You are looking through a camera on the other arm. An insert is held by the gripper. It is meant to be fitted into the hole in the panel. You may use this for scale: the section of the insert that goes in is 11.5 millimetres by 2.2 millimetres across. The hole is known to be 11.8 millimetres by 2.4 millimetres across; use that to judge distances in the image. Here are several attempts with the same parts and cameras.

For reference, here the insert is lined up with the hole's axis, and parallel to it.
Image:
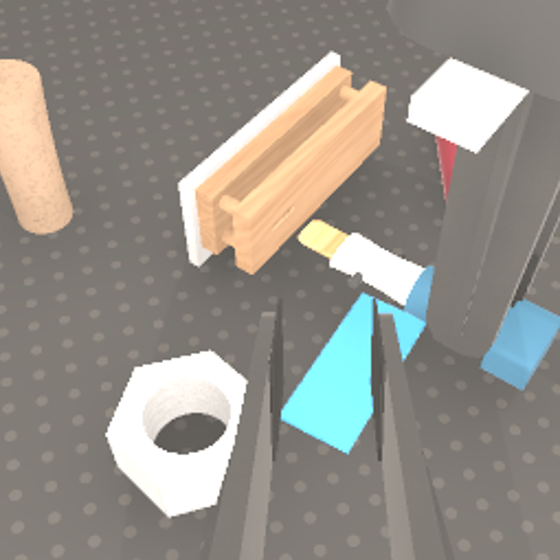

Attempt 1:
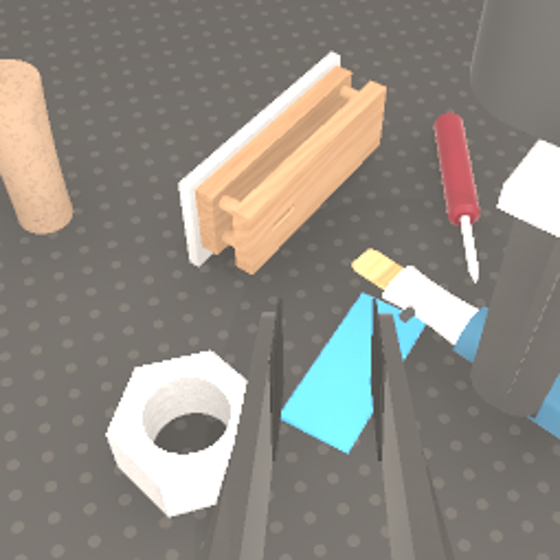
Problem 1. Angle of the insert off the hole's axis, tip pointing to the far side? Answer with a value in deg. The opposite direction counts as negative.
+3
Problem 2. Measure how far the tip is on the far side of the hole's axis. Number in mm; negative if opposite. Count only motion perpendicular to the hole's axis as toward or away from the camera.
+3
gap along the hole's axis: 30 mm

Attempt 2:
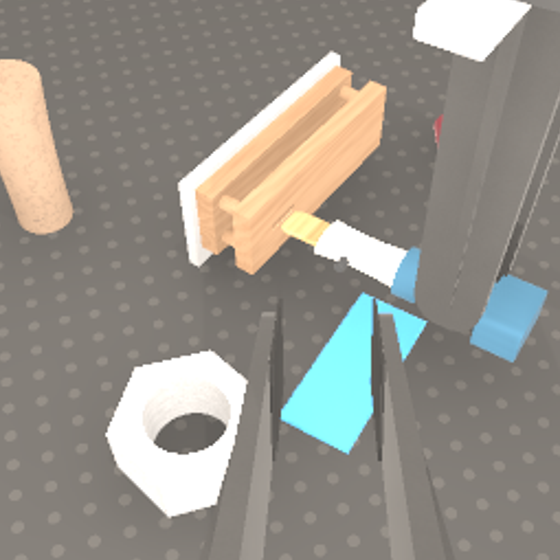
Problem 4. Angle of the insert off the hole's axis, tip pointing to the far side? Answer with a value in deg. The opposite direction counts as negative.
-1
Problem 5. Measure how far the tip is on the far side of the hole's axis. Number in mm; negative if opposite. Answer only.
0
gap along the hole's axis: 2 mm

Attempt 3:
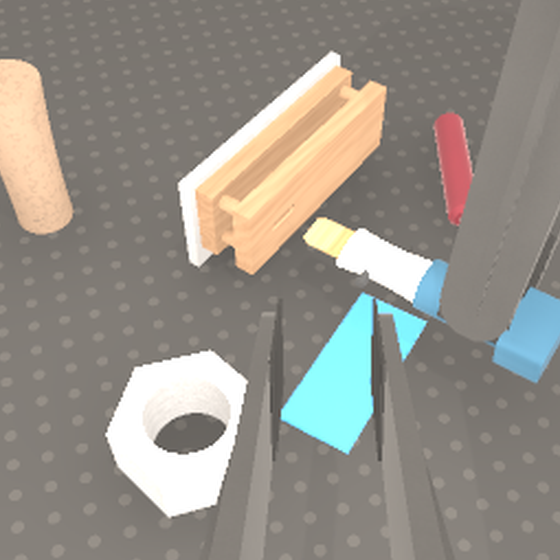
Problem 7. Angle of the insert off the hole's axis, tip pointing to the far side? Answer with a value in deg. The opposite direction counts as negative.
+2
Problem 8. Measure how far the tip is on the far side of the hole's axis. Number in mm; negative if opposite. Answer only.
-1
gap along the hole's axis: 12 mm

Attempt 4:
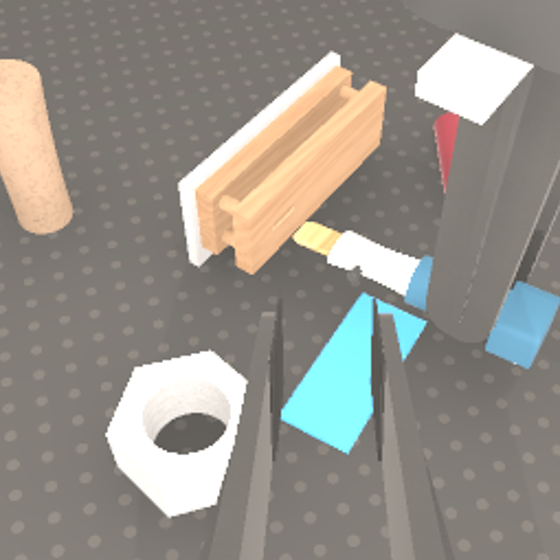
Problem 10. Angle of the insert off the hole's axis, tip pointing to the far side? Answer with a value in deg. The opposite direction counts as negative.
-1
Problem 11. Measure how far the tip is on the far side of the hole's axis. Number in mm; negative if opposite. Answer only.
+1
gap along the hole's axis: 7 mm

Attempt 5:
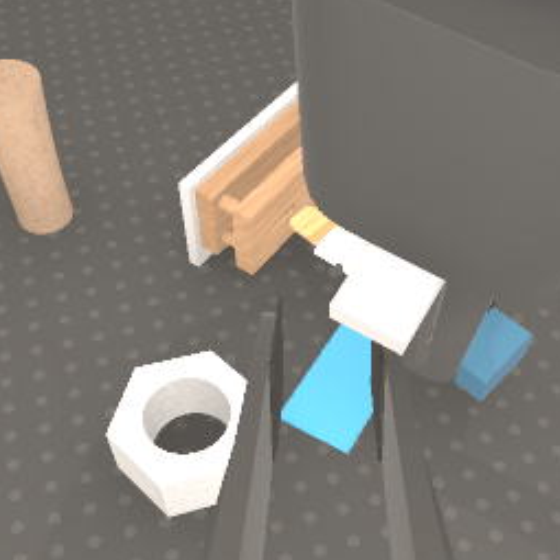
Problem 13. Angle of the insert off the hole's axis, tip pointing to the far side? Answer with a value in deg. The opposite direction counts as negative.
+5
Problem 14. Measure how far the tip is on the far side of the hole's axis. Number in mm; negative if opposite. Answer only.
+2
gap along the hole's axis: 4 mm

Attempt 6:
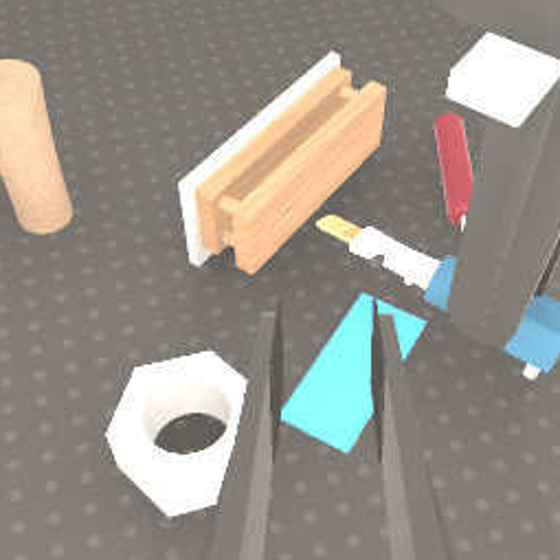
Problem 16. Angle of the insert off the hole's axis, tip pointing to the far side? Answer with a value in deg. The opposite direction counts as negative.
0
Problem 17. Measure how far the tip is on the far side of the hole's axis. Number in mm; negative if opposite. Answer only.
0
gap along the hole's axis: 13 mm

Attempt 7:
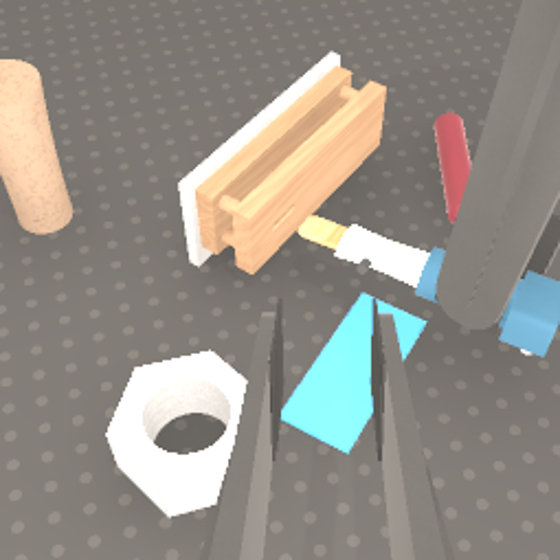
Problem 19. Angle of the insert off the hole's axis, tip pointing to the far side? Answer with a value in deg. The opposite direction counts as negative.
-5
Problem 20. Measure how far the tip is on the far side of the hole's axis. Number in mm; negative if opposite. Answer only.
-3
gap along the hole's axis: 9 mm
